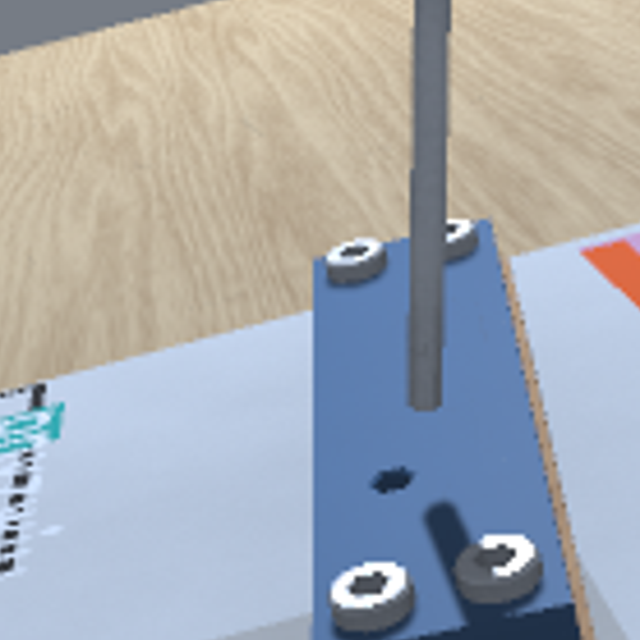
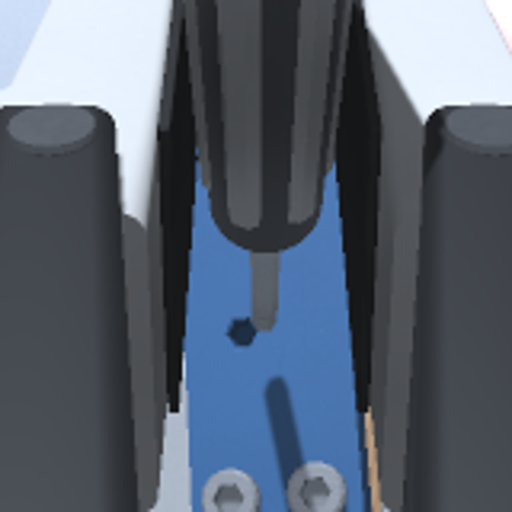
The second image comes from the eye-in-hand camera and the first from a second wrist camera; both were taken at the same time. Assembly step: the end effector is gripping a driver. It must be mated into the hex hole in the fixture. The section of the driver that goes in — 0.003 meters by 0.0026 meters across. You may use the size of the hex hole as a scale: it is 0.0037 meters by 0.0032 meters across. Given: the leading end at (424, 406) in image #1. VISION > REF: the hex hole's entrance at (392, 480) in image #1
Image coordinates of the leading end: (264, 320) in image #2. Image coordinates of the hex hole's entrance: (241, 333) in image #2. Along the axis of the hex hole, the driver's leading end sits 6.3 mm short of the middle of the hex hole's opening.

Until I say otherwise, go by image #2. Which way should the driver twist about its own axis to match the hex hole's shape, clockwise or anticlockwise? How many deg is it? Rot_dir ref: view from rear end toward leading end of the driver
Hard to tell from this view: somewhere between 10 degrees clockwise and 22 degrees anticlockwise. I'd look again from closer, or from another side.
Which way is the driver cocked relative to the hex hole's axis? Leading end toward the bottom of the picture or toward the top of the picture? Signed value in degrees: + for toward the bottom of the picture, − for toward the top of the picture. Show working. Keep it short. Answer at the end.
Leading end at (264, 320)
50 mm back along its center line: (266, 157)
If it were straight, that would be at (122, 226)
The difference has a component of 64.8 px toward the top of the picture
At about 11.48 px/mm, that's 64.8 / 11.48 = 5.6 mm
Its rear end leans asin(5.6 / 50) = 6° that way, so its leading end points toward the bottom of the picture
Final answer: 6
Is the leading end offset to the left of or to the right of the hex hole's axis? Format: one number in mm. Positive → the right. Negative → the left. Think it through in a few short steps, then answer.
Leading end at (264, 320), hex hole at (241, 333)
Gap along the axis ≈ 6.3 mm
Pushed straight in, it lands at (276, 329)
Its miss has a component of 35.4 px to the right
Scale that way ≈ 8.05 px/mm
Offset = 35.4 / 8.05 = 4.4 mm
Final answer: 4.4
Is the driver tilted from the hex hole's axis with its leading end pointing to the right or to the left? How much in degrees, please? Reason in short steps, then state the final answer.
Leading end at (264, 320)
50 mm back along its center line: (266, 157)
If it were straight, that would be at (122, 226)
The difference has a component of 137.1 px to the right
At about 11.37 px/mm, that's 137.1 / 11.37 = 12.1 mm
Its rear end leans asin(12.1 / 50) = 14° that way, so its leading end points to the left
Final answer: left, 14 degrees
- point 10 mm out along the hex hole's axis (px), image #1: (364, 382)
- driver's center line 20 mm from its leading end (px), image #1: (428, 185)
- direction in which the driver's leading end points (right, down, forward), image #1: [-0.01, 0.95, 0.31]
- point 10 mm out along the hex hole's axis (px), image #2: (219, 320)
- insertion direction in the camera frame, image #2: [0.24, 0.31, 0.92]
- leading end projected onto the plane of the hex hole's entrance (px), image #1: (440, 468)
